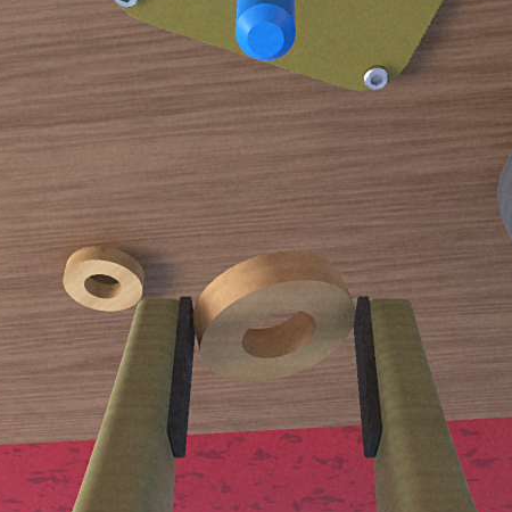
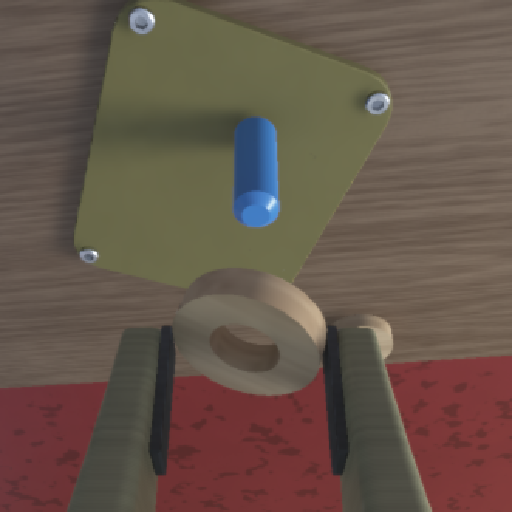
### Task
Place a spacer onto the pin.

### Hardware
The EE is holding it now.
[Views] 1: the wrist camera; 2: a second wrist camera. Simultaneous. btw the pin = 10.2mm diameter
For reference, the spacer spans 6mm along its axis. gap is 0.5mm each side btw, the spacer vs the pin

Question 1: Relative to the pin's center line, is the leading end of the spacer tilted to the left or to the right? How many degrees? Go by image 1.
16° left
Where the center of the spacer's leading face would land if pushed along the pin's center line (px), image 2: [253, 150]
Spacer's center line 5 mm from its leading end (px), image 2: [245, 345]
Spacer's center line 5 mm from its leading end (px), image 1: [277, 331]
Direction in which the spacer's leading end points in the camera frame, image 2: [0.27, -0.77, 0.57]
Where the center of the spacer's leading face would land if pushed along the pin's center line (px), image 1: [270, 123]
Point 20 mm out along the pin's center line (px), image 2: [256, 283]
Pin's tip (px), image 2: [255, 215]
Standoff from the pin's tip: 43.8 mm
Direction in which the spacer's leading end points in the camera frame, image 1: [-0.27, -0.79, 0.55]
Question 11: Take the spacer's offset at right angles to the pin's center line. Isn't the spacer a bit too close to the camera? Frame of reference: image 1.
No
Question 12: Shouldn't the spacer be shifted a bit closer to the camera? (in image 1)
Yes
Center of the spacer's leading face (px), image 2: [254, 321]
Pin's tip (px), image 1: [265, 39]
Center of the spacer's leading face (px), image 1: [268, 305]
